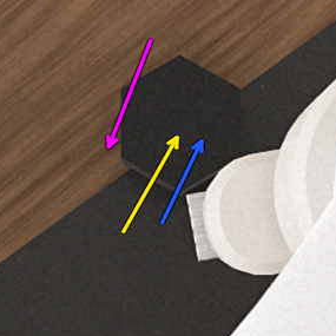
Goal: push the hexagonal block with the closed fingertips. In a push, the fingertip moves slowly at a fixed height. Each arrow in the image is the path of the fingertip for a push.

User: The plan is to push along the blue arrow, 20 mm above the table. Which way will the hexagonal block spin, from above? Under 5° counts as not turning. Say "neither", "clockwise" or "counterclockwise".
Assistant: counterclockwise
